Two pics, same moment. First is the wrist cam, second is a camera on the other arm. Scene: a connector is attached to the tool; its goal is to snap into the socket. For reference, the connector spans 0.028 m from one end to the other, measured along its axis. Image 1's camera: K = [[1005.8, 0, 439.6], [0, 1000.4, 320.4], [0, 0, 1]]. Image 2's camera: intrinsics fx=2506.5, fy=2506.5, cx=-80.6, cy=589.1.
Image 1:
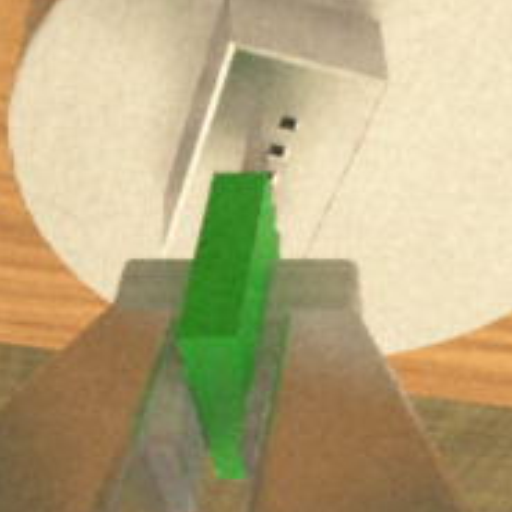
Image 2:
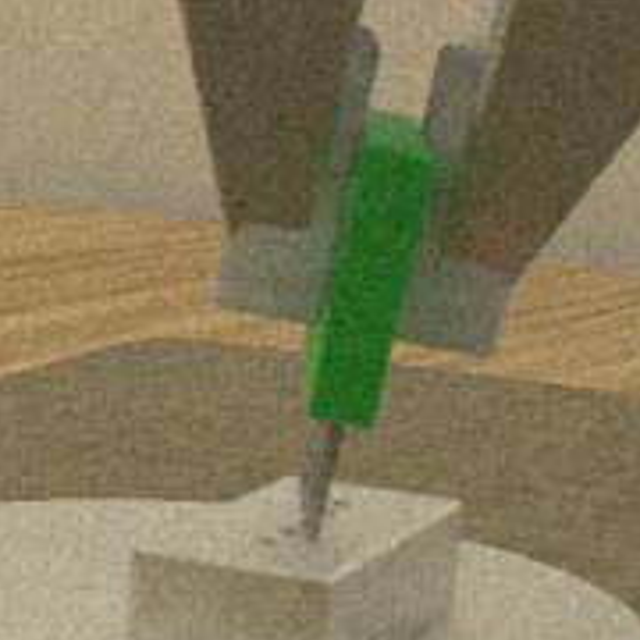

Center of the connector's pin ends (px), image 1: (267, 182)
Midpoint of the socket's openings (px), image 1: (267, 177)
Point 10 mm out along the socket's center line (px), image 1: (270, 254)
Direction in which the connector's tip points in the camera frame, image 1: [0.00, -0.75, 0.66]
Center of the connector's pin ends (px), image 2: (307, 511)
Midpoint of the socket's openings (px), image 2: (305, 521)
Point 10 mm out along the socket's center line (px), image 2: (315, 386)
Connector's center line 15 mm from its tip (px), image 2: (352, 312)
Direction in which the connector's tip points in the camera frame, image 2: [-0.16, 0.93, 0.34]
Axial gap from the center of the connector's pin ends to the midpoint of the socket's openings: 0.8 mm
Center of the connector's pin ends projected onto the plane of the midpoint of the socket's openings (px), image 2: (306, 521)
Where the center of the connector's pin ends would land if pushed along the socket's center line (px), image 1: (266, 177)

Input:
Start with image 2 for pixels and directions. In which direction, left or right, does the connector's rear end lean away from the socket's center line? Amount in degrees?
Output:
8° right

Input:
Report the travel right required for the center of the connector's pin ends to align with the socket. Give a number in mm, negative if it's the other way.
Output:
0.0

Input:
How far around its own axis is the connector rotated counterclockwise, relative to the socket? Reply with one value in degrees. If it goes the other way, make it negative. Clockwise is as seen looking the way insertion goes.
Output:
+23

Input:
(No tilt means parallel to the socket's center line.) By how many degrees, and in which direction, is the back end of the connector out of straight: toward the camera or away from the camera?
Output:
4°, toward the camera

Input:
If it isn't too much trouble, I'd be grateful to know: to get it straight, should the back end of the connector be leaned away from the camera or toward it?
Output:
Away

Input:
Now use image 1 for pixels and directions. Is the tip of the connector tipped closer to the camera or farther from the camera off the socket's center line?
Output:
Farther

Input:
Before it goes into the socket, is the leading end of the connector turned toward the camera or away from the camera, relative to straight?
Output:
away
